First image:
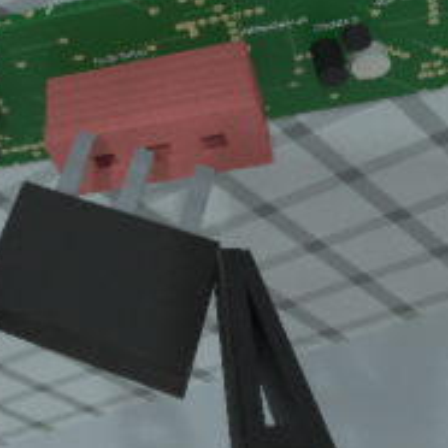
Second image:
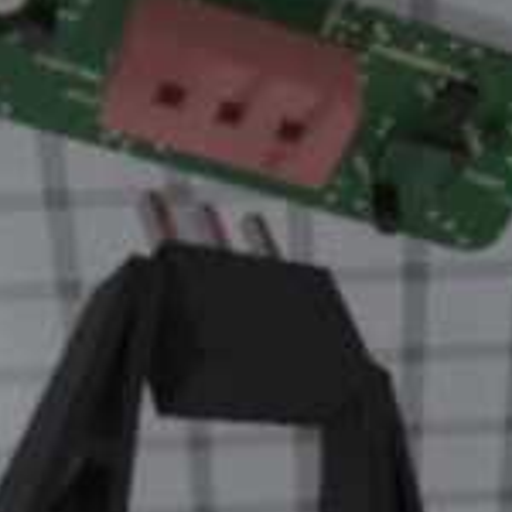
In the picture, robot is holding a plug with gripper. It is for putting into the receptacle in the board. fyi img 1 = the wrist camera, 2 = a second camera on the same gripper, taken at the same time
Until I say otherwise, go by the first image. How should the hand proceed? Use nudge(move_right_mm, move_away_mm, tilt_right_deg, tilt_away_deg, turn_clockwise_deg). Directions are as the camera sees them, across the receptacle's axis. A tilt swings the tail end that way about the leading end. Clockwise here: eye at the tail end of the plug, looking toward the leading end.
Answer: nudge(2.0, 9.7, 21, -4, -14)
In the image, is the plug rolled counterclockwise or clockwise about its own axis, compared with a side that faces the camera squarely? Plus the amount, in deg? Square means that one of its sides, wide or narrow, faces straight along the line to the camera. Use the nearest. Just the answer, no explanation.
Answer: 10.1° counterclockwise
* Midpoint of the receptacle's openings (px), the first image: [159, 153]
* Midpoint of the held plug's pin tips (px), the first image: [145, 153]
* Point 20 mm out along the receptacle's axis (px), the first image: [172, 286]
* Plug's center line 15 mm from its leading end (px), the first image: [109, 258]
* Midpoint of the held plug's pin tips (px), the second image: [201, 209]
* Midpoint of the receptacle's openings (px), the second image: [231, 115]
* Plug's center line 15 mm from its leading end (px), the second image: [240, 309]
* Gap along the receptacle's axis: 6.4 mm
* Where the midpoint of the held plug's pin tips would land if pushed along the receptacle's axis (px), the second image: [203, 173]
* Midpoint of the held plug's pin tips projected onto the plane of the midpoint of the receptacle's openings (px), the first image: [142, 114]
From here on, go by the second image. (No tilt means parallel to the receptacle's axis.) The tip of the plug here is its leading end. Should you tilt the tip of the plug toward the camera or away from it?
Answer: away
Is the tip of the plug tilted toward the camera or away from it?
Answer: toward
